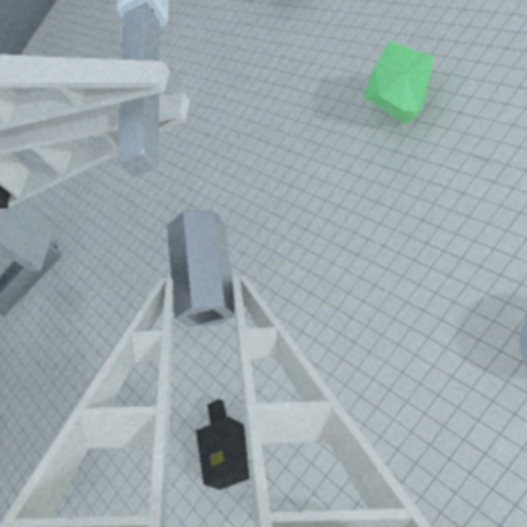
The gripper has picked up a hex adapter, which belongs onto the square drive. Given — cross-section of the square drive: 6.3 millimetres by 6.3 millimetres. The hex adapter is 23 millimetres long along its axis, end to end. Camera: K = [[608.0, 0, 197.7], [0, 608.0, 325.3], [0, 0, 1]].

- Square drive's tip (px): [138, 166]
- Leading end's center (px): [196, 222]
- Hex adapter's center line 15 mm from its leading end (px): [201, 282]
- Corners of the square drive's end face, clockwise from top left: [120, 162], [142, 154], [155, 169], [134, 177]
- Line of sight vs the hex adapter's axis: 61°
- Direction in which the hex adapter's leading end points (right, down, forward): [-0.09, -0.94, 0.34]

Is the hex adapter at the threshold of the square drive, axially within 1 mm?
Yes
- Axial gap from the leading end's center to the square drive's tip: 1.0 mm
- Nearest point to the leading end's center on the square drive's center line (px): [138, 169]
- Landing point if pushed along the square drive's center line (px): [196, 219]

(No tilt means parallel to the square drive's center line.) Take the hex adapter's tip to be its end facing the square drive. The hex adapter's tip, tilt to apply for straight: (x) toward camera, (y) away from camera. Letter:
y

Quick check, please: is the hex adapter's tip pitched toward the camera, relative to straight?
Yes

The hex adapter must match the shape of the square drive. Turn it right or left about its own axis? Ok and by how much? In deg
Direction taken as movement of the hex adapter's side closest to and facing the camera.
2° left

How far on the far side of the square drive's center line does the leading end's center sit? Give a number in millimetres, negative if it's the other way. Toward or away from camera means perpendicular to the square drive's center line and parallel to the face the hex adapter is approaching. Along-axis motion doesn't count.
18.2

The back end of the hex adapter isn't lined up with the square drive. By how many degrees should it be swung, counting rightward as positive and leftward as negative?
-4°

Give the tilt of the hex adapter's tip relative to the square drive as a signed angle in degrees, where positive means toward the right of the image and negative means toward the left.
-4°

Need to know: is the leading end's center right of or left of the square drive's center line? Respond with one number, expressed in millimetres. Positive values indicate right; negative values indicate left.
12.5

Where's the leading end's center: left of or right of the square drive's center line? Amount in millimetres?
12.5 mm right
